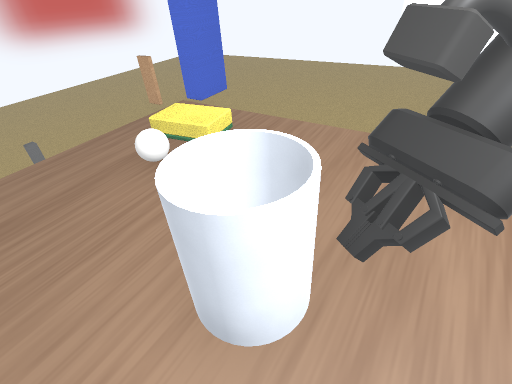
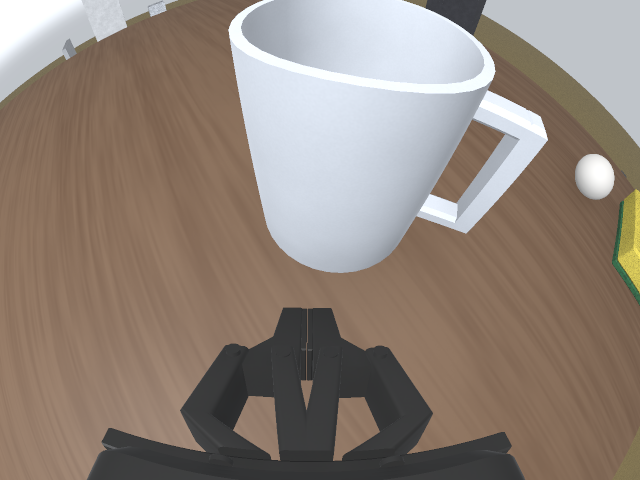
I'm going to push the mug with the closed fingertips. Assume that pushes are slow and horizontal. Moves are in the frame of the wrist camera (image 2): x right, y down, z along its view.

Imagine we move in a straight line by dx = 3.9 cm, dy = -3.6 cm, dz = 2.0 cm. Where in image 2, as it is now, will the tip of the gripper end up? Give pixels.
(393, 232)

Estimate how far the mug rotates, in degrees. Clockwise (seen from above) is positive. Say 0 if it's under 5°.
-18
